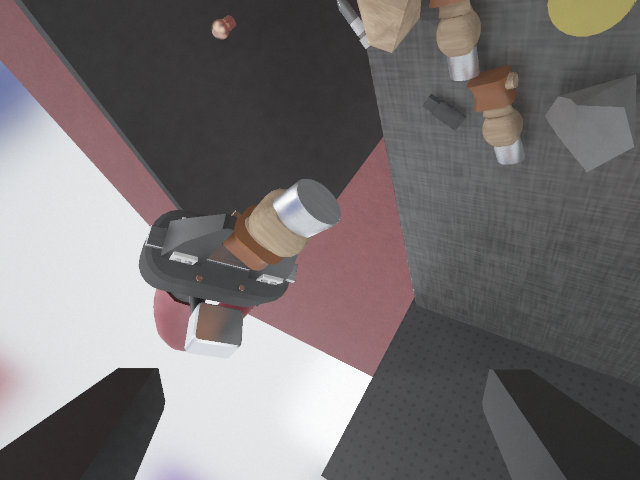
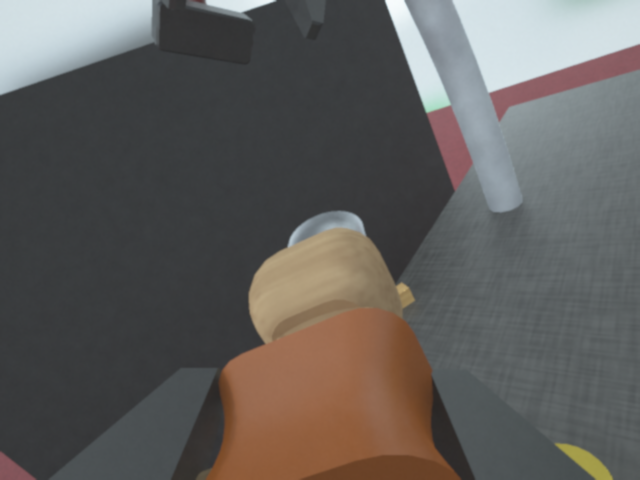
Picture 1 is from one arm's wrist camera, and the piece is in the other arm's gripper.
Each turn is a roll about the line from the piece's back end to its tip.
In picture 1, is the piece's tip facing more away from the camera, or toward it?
toward

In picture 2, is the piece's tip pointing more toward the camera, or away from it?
away

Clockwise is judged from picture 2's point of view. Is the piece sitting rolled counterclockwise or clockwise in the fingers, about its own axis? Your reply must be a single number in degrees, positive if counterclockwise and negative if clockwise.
26
